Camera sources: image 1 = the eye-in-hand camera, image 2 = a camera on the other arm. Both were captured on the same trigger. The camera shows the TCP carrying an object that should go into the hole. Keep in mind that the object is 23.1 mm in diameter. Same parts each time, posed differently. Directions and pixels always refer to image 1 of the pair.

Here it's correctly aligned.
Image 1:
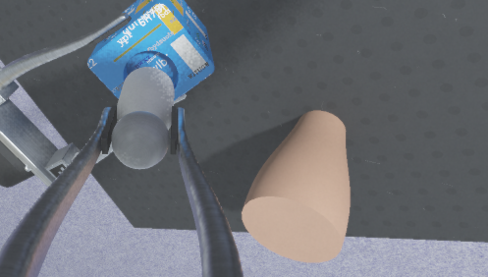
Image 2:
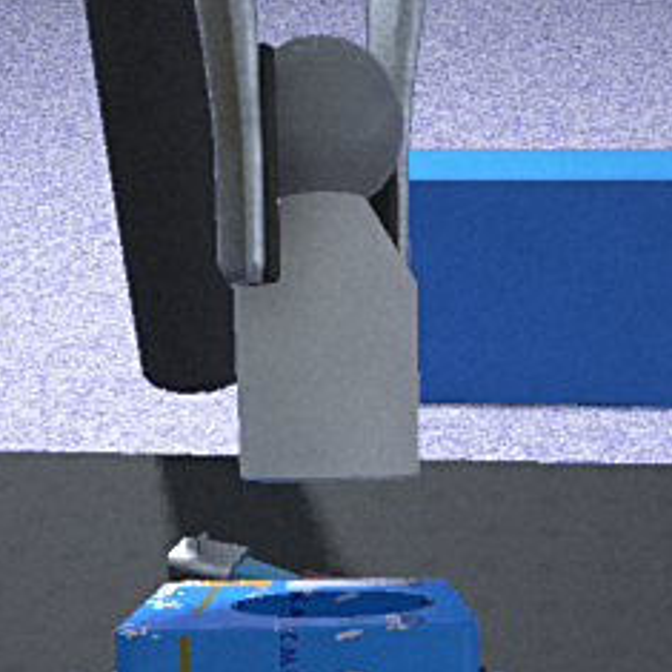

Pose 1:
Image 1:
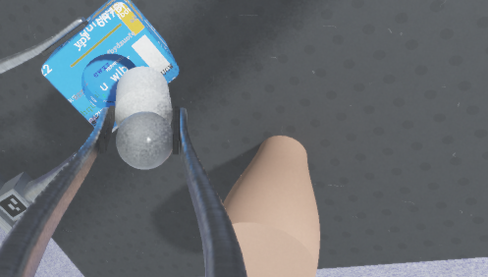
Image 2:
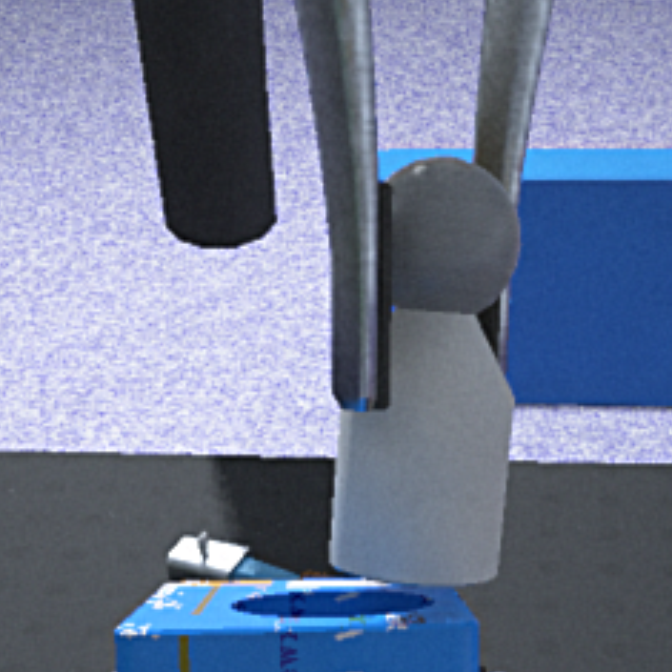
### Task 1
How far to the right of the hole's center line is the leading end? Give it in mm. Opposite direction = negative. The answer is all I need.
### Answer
+13.8
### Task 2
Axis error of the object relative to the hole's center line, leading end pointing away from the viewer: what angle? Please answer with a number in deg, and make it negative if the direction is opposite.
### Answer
-8
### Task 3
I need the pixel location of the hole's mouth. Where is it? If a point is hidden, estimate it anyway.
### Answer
(111, 82)

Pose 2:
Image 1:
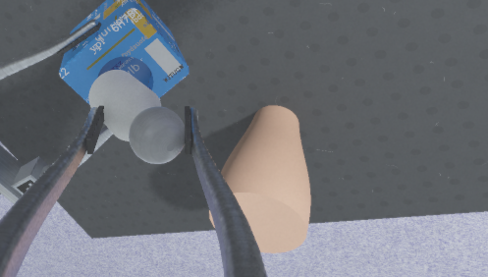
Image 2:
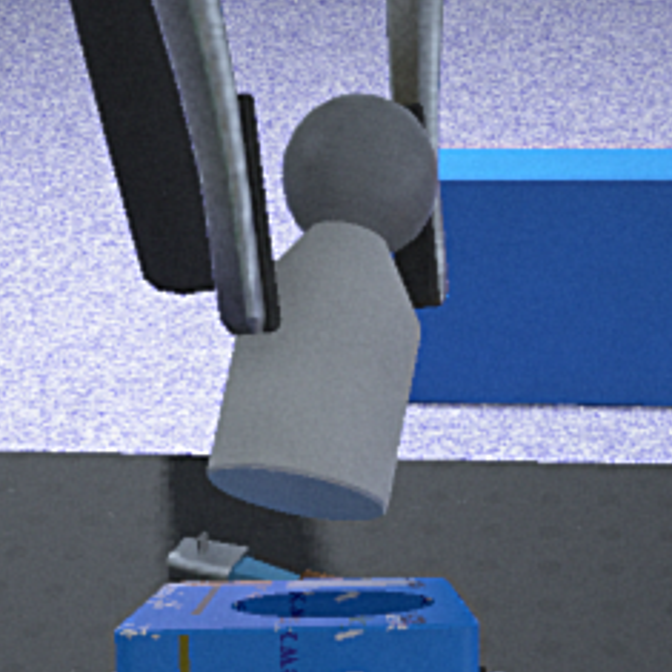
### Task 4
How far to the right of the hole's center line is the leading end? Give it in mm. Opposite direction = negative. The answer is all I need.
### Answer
-5.7
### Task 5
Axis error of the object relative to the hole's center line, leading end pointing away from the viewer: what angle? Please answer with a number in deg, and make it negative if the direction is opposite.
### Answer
+1
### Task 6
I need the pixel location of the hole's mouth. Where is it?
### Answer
(125, 82)

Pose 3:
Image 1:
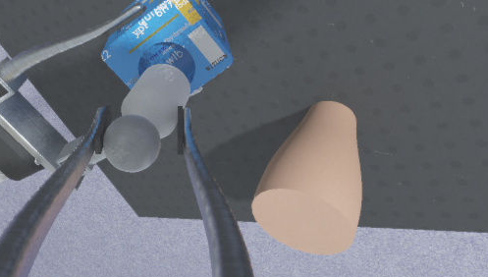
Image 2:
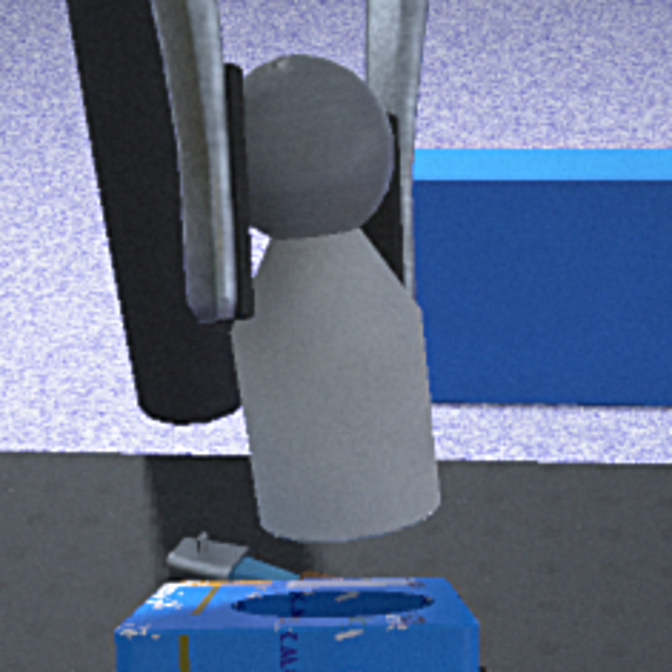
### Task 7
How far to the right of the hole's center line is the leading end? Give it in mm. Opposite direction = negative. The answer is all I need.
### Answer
0.0
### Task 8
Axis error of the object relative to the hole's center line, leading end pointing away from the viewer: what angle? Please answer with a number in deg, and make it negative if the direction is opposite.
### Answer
-5
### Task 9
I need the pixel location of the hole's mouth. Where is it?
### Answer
(166, 69)

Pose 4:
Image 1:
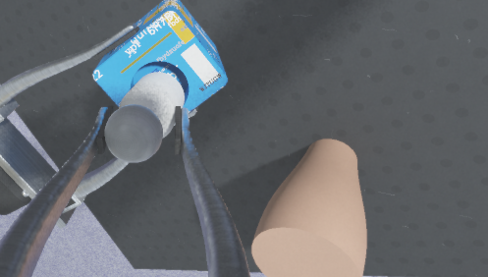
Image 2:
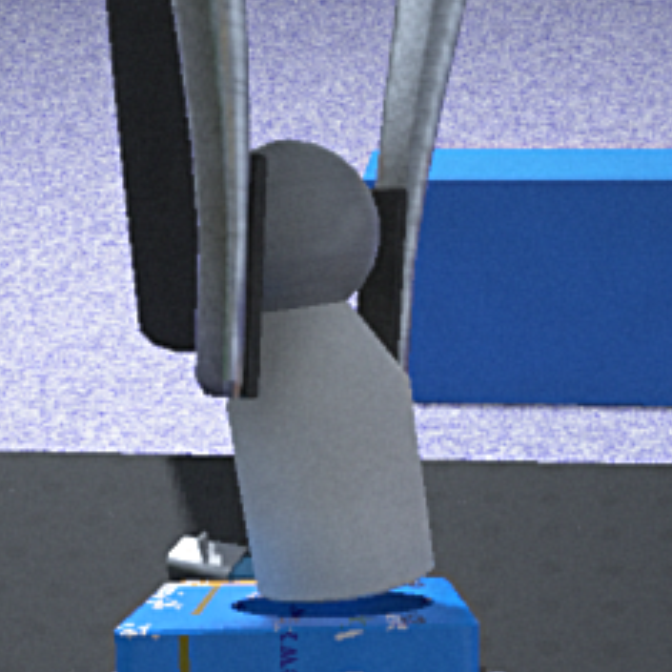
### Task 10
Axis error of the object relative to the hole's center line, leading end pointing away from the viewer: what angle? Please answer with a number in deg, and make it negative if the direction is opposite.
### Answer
0
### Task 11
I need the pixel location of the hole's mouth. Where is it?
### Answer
(159, 89)

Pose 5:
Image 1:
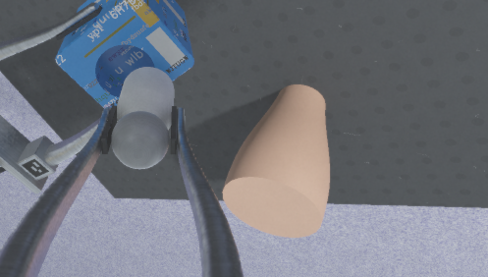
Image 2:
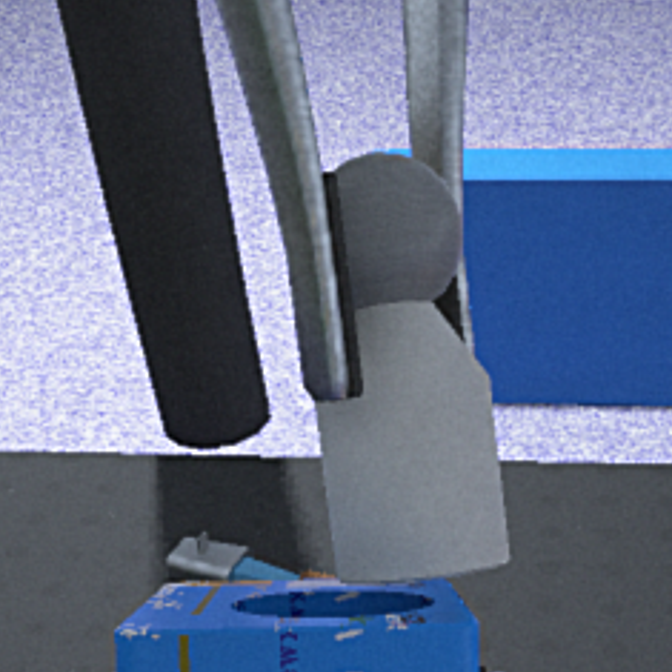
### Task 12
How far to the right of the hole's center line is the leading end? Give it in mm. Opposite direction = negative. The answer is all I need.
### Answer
+10.7
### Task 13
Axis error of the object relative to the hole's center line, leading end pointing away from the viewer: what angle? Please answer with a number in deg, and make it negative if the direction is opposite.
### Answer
+5
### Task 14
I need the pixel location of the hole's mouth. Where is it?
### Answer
(125, 72)
